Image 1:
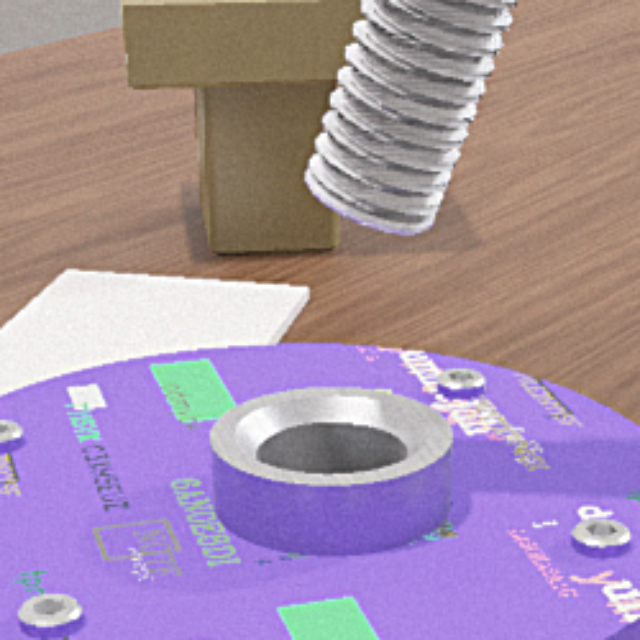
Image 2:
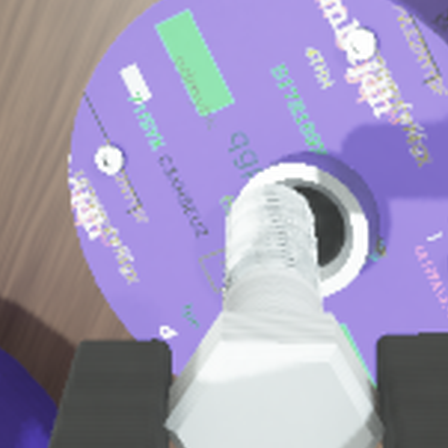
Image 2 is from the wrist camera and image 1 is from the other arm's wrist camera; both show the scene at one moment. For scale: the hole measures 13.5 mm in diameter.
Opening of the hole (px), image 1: x=331, y=433
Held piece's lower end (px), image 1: x=368, y=201
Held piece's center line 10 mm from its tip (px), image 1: x=409, y=88
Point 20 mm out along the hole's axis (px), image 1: x=328, y=202
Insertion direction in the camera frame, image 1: [0.00, 0.82, 0.57]
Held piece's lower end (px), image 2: x=270, y=223
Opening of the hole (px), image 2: x=299, y=232
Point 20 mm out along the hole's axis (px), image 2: x=253, y=279
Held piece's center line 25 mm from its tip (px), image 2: x=272, y=298
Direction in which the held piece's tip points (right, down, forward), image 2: [-0.01, -0.25, 0.97]
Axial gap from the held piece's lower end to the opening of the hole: 1.8 cm
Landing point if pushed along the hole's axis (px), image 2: x=311, y=184
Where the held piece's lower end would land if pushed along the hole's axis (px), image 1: x=368, y=401
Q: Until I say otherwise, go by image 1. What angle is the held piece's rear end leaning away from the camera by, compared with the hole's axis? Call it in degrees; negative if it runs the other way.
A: -5
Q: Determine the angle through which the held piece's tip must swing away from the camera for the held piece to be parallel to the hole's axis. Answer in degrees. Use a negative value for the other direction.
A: -5
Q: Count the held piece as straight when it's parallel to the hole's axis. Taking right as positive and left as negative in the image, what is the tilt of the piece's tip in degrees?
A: -19°
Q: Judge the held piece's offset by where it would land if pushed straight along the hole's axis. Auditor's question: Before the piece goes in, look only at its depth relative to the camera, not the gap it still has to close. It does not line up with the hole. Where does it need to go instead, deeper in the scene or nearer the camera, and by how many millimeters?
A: Nearer the camera, 7 mm
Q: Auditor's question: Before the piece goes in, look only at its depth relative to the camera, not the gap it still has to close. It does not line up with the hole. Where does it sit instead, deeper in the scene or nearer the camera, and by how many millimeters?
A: Deeper in the scene, 7 mm
